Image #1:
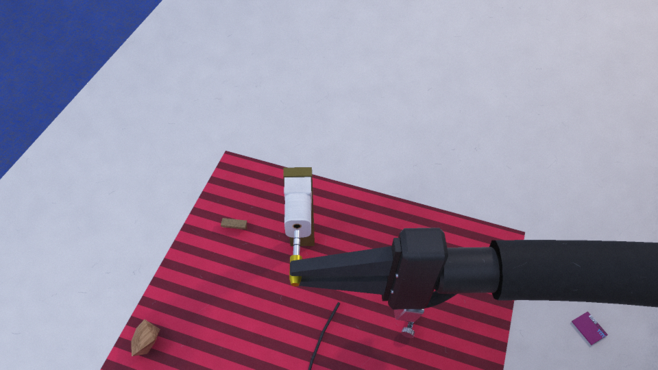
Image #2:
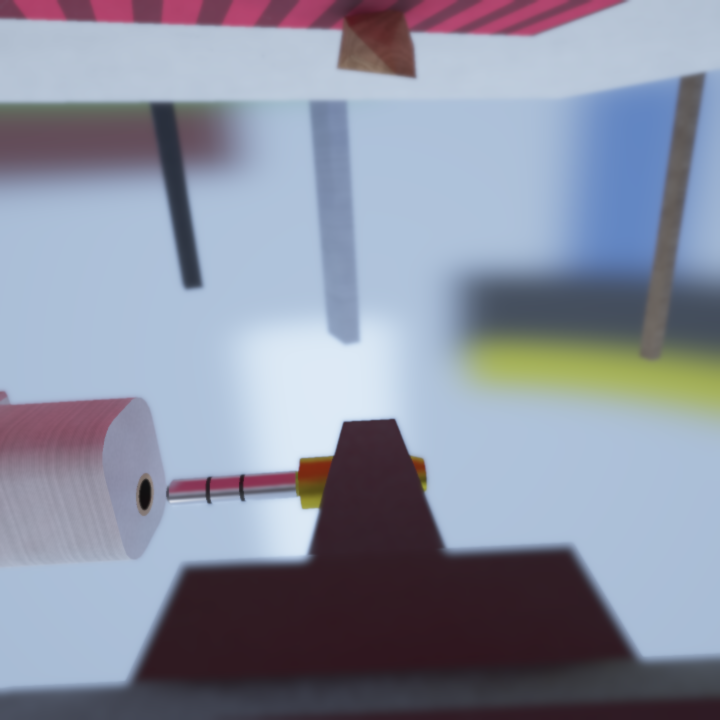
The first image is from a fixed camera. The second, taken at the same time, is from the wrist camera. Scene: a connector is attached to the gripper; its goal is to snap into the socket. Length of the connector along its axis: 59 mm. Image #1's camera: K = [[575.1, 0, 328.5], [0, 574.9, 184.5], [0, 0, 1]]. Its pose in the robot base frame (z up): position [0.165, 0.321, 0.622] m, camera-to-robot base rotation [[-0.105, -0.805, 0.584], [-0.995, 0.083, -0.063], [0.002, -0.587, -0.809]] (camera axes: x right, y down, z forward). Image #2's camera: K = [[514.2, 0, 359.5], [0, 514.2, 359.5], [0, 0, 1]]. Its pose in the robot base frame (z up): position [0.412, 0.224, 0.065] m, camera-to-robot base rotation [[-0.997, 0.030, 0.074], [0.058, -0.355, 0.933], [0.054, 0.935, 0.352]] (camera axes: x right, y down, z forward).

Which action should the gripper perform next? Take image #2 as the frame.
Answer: It's lined up and straight, so push it straight in.
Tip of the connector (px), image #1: (297, 231)
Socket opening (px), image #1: (297, 226)
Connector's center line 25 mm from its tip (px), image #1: (296, 253)
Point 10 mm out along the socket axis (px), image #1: (296, 234)
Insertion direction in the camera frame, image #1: [-0.02, -0.81, 0.59]
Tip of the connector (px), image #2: (169, 493)
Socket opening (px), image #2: (145, 494)
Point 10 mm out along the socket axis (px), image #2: (188, 491)
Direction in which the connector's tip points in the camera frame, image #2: [-1.00, 0.07, -0.03]
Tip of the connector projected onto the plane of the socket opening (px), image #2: (144, 494)
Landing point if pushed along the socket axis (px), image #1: (297, 226)
